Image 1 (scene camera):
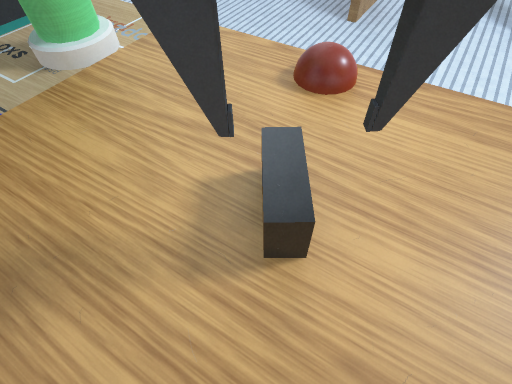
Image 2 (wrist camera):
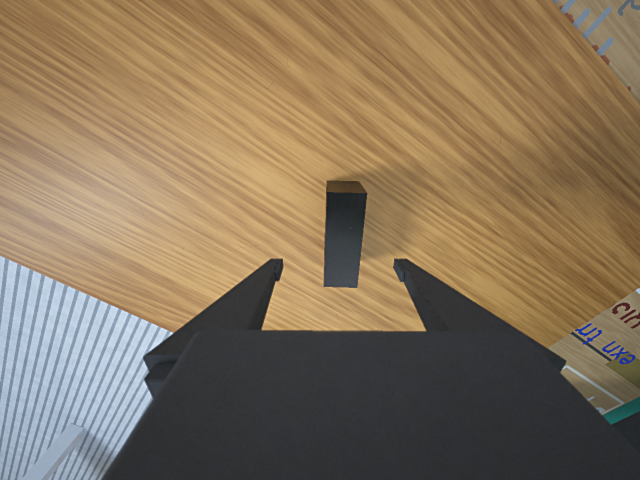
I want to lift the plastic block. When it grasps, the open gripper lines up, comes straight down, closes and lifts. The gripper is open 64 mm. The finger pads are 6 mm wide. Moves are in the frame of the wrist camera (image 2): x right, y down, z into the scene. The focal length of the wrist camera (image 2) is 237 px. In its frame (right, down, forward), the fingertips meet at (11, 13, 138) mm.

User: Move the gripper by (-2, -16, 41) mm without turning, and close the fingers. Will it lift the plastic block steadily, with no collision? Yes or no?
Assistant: Yes

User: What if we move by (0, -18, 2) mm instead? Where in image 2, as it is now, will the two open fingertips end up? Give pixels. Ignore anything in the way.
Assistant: (283, 231) and (392, 231)
